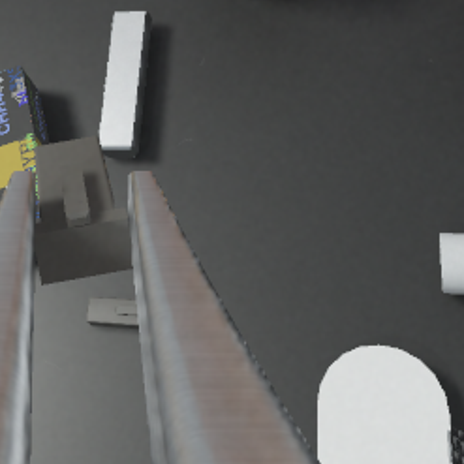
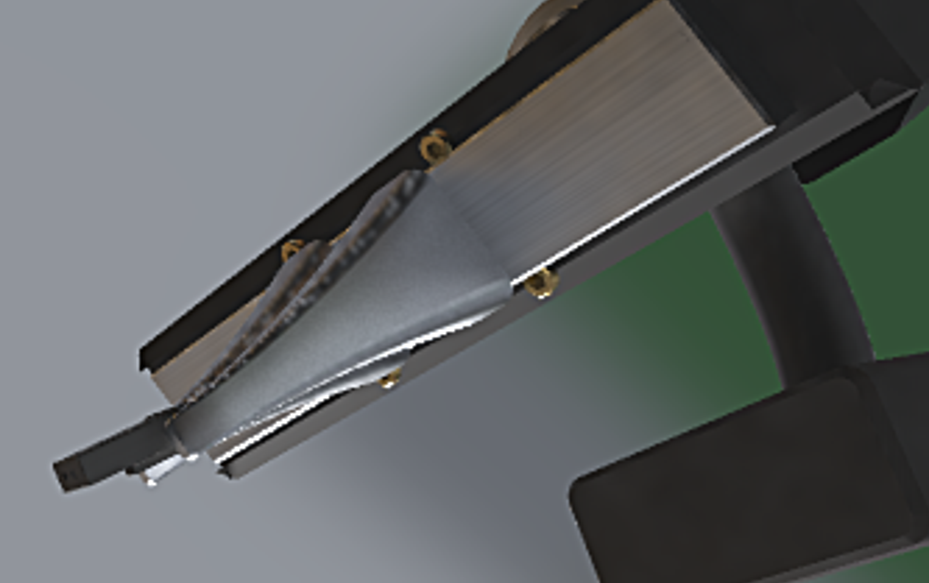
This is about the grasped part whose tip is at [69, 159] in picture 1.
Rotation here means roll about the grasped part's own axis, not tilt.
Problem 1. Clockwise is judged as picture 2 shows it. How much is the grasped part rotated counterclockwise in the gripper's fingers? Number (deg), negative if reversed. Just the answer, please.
-9
